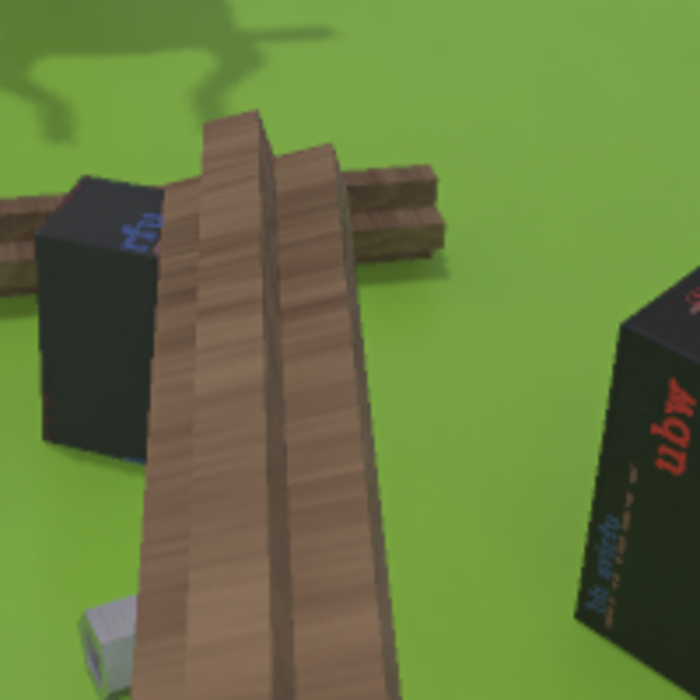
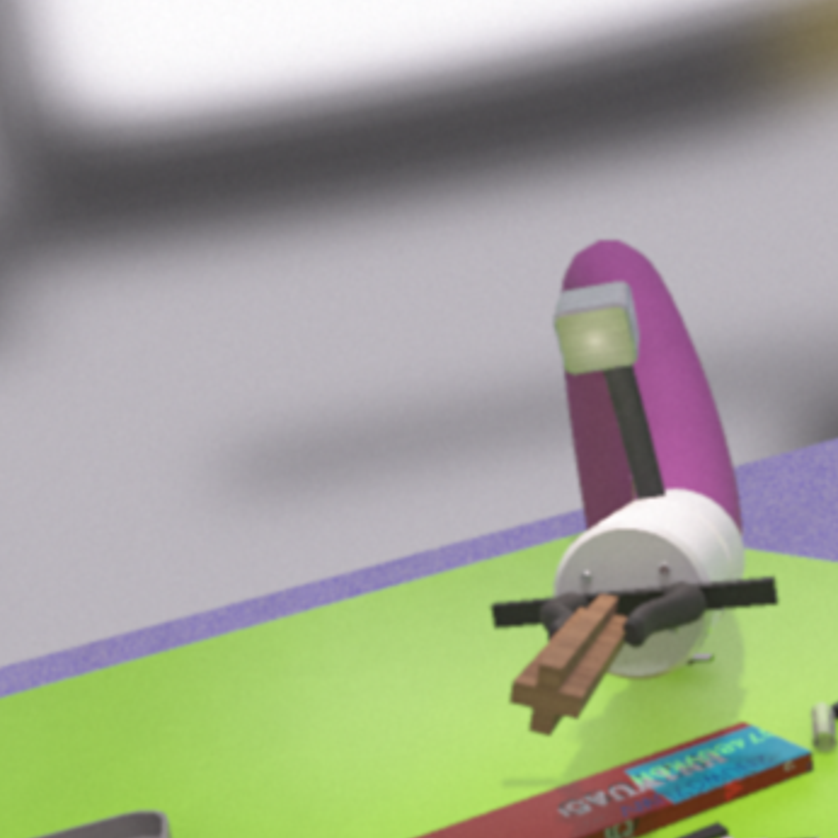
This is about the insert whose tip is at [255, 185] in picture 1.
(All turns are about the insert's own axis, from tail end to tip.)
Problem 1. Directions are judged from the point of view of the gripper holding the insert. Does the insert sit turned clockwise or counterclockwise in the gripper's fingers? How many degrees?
counterclockwise, 18.3°
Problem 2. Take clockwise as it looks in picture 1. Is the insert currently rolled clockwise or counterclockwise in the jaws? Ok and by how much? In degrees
counterclockwise, 18.3°
